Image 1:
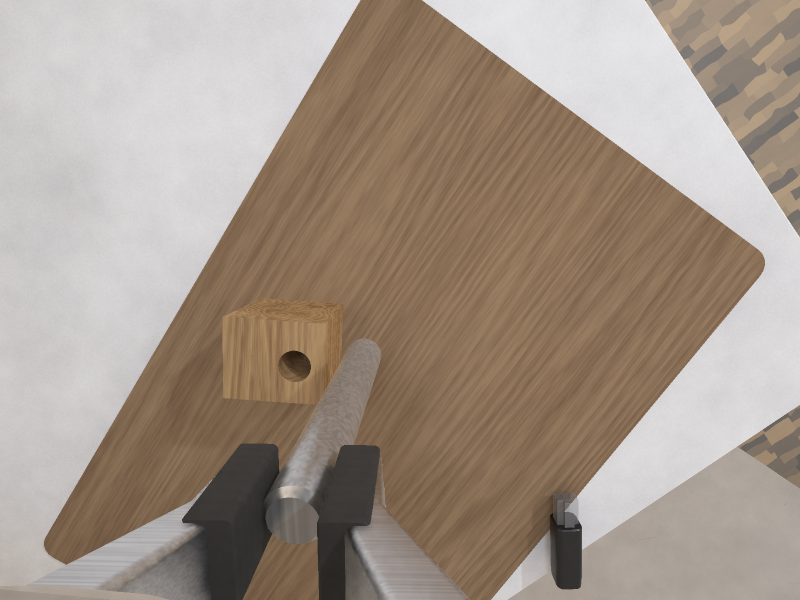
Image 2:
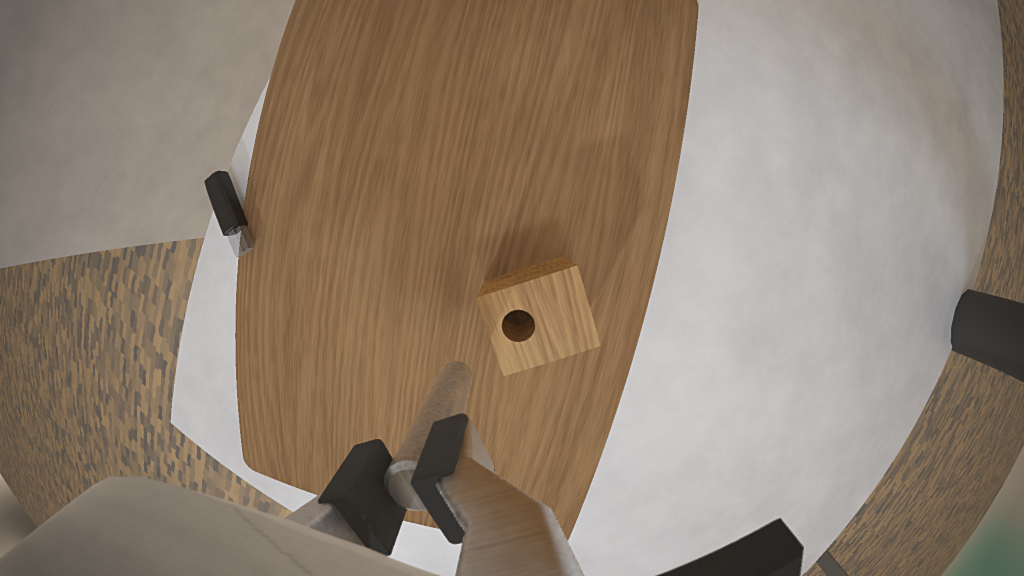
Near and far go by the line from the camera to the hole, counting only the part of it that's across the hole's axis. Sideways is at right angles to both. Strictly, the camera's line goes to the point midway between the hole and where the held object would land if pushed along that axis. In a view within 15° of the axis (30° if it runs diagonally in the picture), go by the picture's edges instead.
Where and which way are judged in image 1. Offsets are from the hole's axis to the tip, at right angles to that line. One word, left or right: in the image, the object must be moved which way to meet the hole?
left

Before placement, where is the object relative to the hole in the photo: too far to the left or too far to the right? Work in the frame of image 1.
It's too far to the right.

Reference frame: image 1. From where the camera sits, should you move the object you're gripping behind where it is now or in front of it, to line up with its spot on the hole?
Behind

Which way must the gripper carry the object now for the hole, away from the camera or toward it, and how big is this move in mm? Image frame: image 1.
Away from the camera, 23.4 mm.

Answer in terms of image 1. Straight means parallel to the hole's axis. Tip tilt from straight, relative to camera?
5° toward the camera.

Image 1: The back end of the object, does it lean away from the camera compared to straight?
Yes
